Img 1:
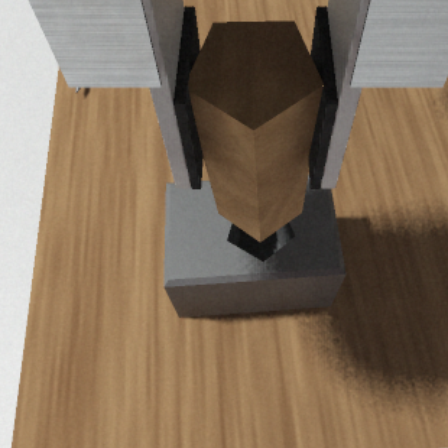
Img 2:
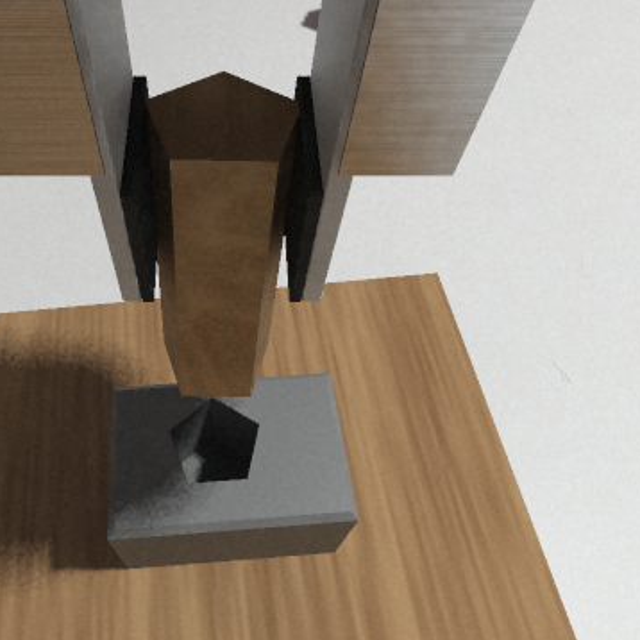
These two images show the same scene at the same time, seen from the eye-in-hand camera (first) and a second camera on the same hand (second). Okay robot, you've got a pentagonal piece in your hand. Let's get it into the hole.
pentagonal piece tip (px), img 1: (260, 200)
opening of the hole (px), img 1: (260, 228)
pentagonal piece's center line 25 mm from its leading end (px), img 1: (258, 158)
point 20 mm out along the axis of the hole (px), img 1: (261, 199)
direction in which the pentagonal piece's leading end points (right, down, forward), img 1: [0.03, 0.41, 0.91]
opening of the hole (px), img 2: (215, 441)
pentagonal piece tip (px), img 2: (216, 356)
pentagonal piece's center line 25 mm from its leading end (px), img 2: (218, 276)
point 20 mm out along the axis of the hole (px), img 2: (214, 409)
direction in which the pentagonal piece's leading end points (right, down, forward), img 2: [-0.03, 0.65, 0.76]
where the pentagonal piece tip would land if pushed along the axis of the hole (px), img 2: (217, 416)
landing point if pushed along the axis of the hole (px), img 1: (259, 246)
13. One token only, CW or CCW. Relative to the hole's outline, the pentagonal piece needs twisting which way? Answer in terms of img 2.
CCW
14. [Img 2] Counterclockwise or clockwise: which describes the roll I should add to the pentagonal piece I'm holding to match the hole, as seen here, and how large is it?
Counterclockwise, 4.2°.
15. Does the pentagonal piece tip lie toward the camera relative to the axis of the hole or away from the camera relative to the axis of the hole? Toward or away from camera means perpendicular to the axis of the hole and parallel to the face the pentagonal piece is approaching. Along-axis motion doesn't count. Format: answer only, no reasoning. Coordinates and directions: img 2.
away
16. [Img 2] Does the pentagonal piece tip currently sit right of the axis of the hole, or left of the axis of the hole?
right
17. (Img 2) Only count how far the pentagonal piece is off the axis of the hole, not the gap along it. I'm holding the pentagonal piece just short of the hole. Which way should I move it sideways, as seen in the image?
Left.
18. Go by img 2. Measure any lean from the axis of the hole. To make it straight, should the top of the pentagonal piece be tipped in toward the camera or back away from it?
It should be tipped 6.0 degrees in toward the camera.
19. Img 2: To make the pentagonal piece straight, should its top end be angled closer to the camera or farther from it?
It should be angled closer to the camera.
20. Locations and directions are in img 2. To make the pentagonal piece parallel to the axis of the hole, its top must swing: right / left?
left
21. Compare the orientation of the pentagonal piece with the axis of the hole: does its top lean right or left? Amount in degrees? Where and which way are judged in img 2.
1.8° right
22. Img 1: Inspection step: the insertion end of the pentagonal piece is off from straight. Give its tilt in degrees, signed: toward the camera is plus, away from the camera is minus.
-6.1°
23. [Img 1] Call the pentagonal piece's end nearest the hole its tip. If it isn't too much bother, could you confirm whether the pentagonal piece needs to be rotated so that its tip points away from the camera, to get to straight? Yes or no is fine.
No
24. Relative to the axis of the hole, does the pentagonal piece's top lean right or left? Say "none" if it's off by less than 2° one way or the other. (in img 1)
none
